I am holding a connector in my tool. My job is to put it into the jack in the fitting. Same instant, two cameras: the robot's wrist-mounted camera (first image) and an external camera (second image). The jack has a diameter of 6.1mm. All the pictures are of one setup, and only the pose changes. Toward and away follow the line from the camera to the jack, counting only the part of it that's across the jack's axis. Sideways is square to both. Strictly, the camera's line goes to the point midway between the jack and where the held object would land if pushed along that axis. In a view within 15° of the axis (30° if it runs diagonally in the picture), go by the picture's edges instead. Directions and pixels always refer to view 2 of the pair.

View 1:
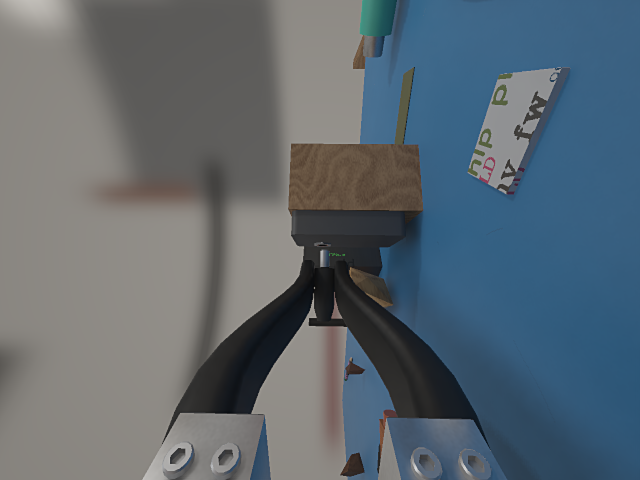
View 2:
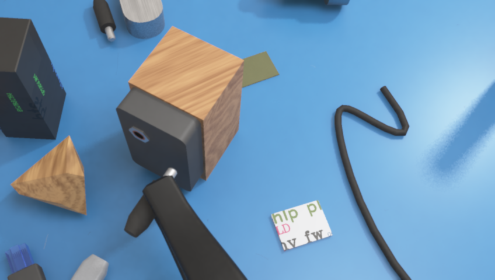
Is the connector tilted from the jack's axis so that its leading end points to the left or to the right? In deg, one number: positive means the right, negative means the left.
0
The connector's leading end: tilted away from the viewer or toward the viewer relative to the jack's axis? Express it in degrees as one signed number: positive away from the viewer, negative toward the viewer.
0
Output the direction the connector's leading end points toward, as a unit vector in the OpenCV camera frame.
[0.48, -0.77, 0.42]

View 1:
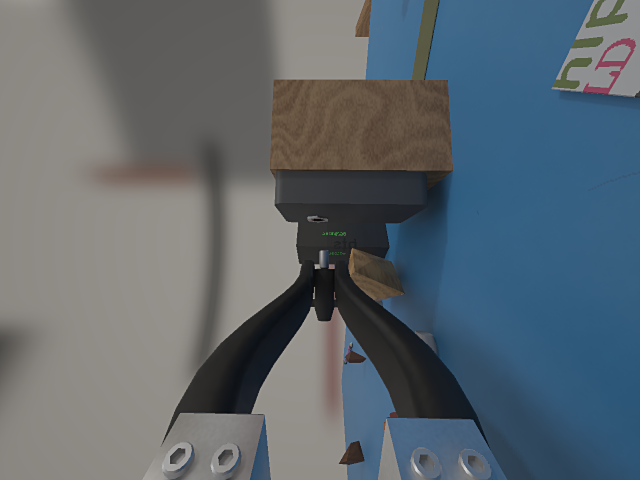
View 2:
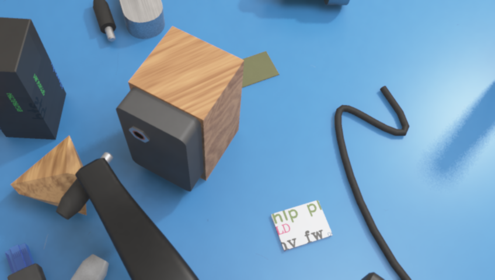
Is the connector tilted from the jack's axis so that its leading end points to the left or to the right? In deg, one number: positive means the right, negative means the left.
+1
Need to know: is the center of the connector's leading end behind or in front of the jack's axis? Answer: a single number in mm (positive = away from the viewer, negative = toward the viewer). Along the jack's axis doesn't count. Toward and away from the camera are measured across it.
+7
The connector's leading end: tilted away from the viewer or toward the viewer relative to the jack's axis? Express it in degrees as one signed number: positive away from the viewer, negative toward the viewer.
-1
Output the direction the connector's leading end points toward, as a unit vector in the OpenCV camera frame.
[0.50, -0.76, 0.41]

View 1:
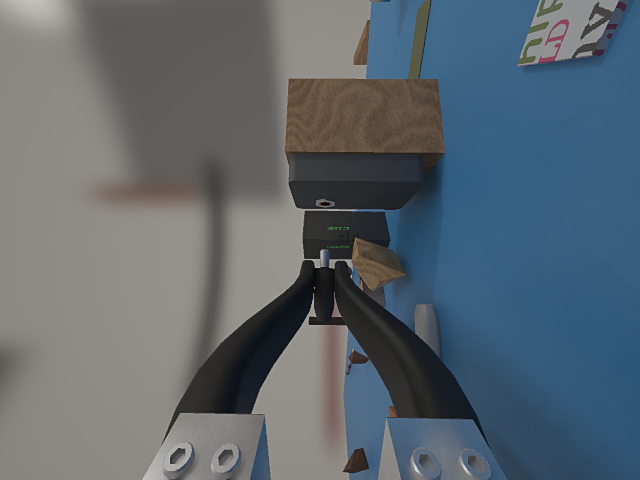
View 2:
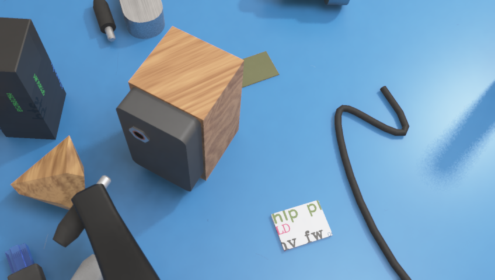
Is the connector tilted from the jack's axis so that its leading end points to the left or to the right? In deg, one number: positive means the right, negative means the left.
0
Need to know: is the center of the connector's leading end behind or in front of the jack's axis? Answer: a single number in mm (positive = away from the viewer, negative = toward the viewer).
0
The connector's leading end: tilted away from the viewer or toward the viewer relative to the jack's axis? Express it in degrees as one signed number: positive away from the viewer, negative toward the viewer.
0
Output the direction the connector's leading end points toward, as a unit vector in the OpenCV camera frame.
[0.48, -0.77, 0.42]

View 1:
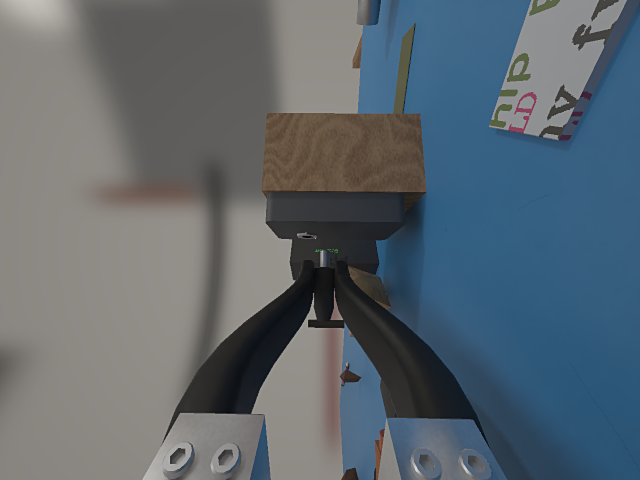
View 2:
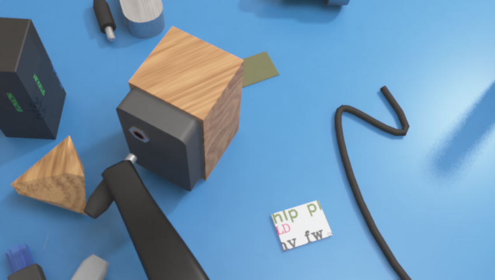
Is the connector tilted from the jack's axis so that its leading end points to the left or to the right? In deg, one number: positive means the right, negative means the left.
+1
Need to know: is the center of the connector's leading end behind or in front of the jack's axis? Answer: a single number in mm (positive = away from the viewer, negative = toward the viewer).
+10
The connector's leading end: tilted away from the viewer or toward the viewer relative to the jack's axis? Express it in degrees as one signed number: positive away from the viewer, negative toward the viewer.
0
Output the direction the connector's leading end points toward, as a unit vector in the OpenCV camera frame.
[0.48, -0.76, 0.43]
